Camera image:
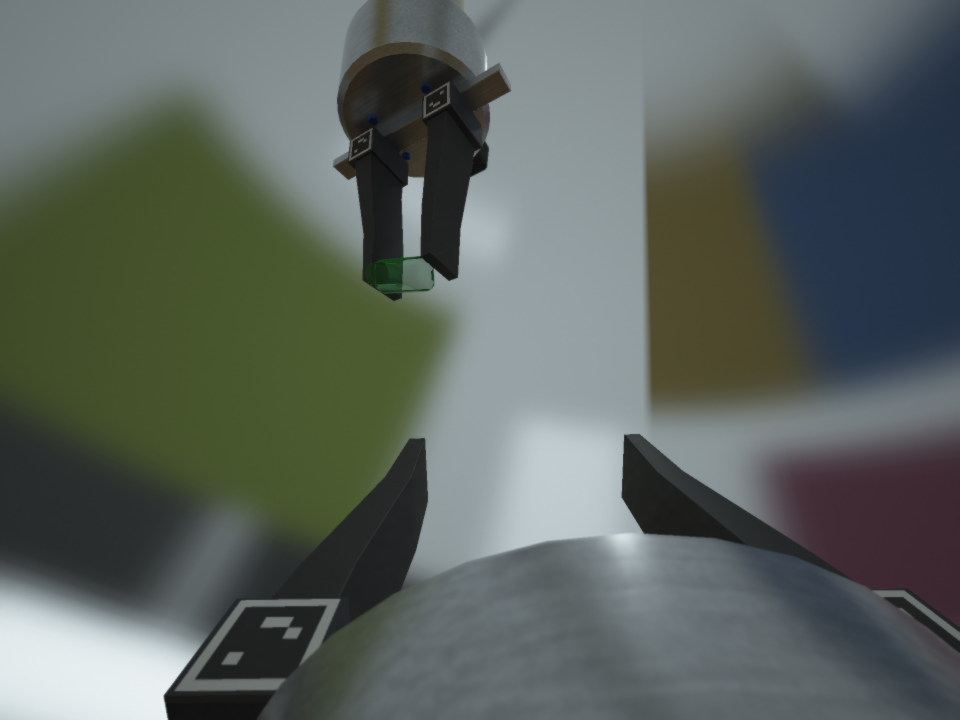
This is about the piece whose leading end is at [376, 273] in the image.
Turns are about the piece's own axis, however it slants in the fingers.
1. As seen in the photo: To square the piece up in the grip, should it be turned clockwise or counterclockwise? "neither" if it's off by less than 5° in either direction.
counterclockwise
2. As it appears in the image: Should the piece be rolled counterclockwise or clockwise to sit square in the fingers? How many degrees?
counterclockwise, 14°
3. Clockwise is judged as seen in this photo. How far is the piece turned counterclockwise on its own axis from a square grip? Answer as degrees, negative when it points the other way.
-14
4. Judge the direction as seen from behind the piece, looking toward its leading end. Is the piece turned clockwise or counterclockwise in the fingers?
counterclockwise
